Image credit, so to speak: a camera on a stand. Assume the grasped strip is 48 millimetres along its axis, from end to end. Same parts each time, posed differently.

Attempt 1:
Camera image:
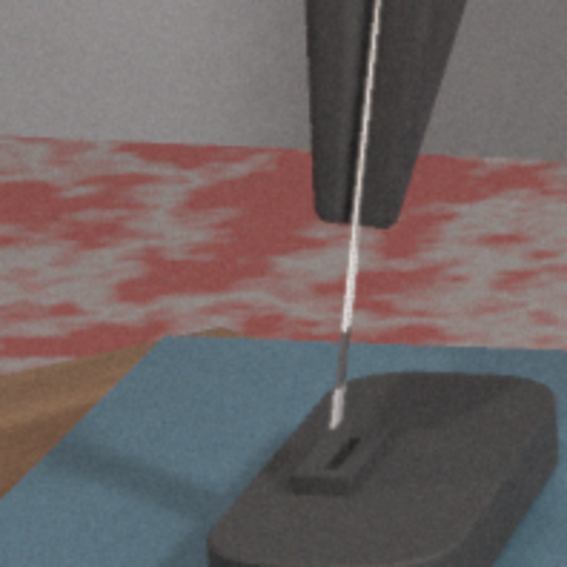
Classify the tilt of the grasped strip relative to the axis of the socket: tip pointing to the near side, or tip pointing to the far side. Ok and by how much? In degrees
near side, 12°
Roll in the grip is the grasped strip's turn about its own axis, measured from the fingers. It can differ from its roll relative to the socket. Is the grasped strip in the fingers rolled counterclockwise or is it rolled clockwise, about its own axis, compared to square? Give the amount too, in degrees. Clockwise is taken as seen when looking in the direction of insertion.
counterclockwise, 11°
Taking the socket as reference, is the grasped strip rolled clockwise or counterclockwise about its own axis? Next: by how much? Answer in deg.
counterclockwise, 11°
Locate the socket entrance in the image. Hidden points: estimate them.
[342, 451]
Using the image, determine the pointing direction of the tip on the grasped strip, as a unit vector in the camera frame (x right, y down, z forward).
[-0.10, 0.99, -0.02]

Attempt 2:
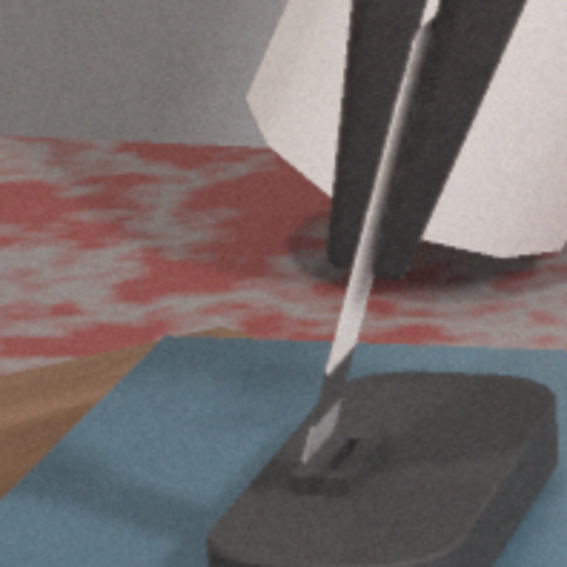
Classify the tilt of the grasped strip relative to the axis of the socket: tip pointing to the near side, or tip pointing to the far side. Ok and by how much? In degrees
far side, 6°
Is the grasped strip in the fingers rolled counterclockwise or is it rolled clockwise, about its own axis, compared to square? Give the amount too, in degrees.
clockwise, 14°
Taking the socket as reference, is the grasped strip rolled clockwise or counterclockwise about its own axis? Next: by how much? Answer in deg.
clockwise, 1°
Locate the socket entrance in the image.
[342, 451]
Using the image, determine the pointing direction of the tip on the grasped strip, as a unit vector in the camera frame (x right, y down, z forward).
[-0.26, 0.93, 0.26]

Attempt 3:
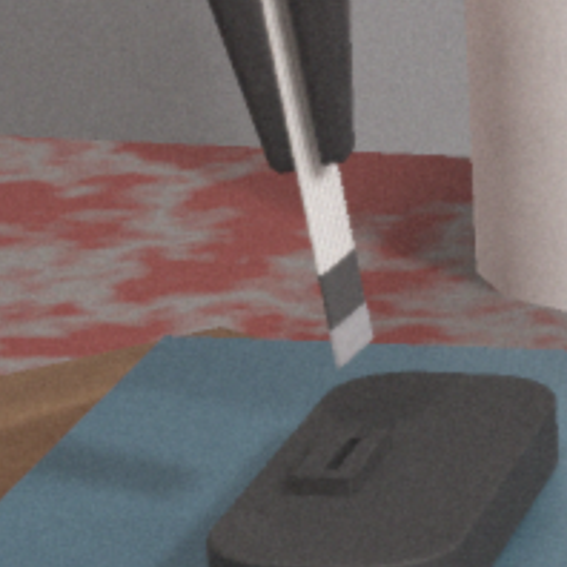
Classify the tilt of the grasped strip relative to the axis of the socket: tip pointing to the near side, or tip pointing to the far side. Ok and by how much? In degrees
near side, 3°
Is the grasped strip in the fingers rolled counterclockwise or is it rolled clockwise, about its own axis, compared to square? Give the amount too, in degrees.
clockwise, 18°
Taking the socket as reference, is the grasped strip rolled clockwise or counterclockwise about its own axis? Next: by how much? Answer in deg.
clockwise, 5°
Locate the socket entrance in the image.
[342, 451]
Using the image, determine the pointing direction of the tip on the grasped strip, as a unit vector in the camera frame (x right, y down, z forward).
[0.18, 0.97, 0.17]

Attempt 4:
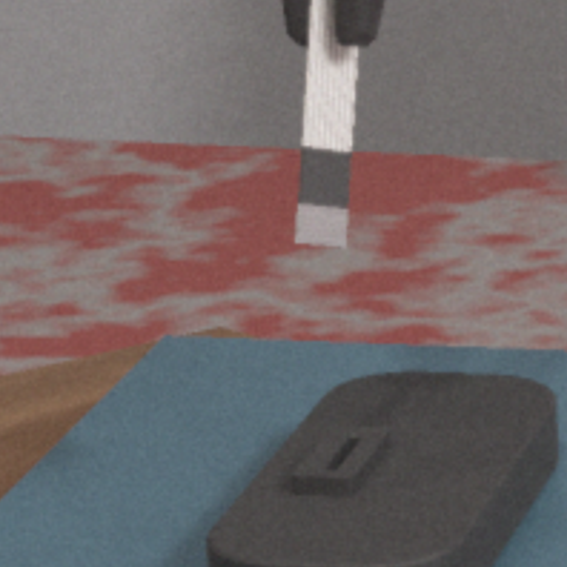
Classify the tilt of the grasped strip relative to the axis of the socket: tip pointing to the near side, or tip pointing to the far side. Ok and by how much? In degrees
near side, 18°
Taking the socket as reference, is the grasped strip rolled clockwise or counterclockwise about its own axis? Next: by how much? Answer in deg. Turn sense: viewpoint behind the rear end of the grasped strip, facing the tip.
clockwise, 14°
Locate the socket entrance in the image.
[342, 451]
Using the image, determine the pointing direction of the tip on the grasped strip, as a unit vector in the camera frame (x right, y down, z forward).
[-0.05, 0.99, -0.11]

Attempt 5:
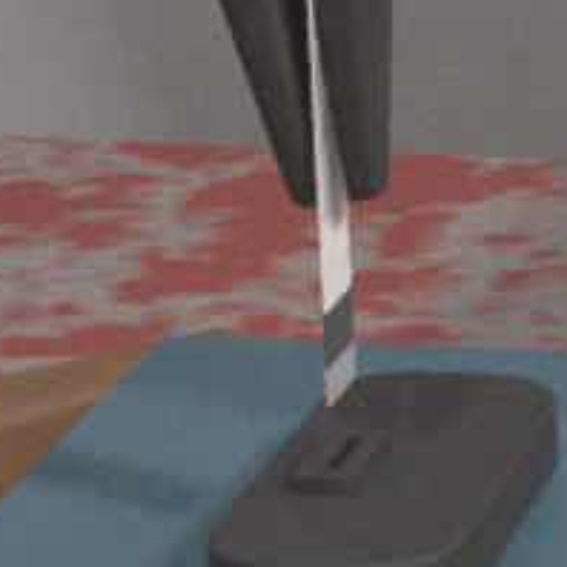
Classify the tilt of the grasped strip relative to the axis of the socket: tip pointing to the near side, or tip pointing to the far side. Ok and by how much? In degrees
0°
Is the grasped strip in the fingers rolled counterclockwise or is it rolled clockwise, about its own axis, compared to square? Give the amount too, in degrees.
0°
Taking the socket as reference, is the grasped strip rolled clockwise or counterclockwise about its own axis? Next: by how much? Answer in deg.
0°
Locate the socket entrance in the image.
[342, 451]
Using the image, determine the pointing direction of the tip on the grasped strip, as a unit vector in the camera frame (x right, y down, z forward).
[0.03, 0.98, 0.21]

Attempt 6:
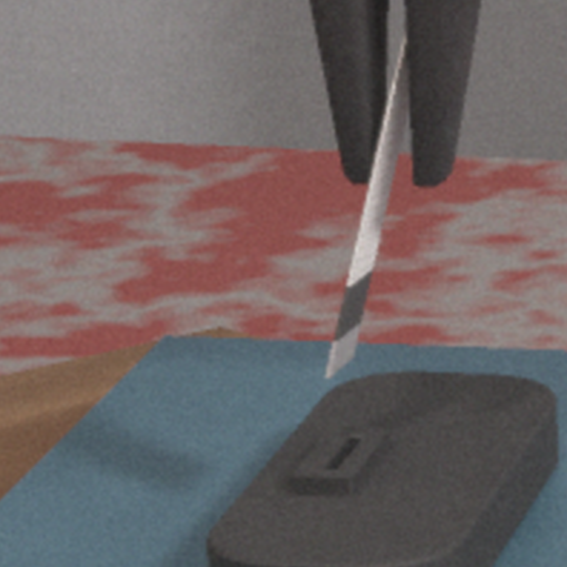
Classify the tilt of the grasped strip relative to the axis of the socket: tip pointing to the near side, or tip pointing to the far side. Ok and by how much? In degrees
near side, 2°
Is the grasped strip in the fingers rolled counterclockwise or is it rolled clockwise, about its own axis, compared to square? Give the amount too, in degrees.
counterclockwise, 1°
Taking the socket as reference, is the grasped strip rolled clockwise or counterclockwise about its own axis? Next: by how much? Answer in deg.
0°
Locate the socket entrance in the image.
[342, 451]
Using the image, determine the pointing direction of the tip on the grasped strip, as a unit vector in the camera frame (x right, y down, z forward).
[-0.23, 0.96, 0.15]
